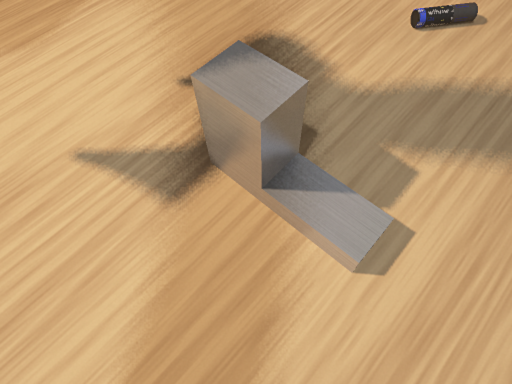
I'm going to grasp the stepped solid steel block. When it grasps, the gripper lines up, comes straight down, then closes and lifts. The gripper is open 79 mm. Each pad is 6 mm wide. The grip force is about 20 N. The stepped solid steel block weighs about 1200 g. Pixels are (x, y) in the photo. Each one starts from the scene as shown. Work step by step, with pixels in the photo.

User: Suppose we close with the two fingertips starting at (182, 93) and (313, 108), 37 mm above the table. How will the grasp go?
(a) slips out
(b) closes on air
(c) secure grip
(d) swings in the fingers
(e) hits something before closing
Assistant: Way in: clear.
The fingers overlap it by 37 mm from their tips.
They meet a corner or a slope.
That's too steep for friction to hold.
Answer: a

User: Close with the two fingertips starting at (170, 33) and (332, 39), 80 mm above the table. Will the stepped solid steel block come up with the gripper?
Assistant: Way in: clear.
Between the pads: nothing. They close 7 mm short of it.
Answer: No.

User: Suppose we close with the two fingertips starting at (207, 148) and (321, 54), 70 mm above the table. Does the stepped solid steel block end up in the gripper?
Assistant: Way in: clear.
The fingers overlap it by 3 mm from their tips.
Width at the pads: 33 mm
Once gripped, the pads press on it head-on.
Weight: about 1200 g
Center of mass: (269, 149), 0 mm horizontally from the middle of where it's gripped
The pads can hold that.
Answer: Yes

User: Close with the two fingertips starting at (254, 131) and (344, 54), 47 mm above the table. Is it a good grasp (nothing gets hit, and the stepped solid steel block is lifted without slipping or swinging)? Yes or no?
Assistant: Way in: a finger hits the stepped solid steel block at (240, 98).
Answer: No

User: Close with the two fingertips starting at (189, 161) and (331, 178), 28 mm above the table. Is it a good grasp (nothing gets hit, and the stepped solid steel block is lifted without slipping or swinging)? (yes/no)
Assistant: Way in: clear.
The fingers overlap it by 45 mm from their tips.
They meet a corner or a slope.
That's too steep for friction to hold.
Answer: no

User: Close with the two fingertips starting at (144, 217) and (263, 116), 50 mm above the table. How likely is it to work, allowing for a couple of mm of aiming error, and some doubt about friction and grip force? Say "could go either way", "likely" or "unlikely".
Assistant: Way in: a finger hits the stepped solid steel block at (275, 80).
Answer: unlikely
